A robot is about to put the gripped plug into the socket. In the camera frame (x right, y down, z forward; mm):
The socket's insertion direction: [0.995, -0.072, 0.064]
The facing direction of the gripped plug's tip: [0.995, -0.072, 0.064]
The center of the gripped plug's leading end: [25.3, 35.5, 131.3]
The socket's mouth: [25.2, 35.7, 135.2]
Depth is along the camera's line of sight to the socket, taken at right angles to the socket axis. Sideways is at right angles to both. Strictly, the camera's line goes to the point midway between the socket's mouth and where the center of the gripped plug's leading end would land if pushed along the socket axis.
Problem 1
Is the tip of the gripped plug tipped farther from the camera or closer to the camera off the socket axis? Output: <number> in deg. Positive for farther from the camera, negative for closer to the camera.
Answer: 0
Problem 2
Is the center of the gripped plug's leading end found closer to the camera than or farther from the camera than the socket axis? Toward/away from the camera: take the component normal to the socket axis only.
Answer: Closer
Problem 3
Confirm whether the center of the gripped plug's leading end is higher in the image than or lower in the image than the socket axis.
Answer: Lower
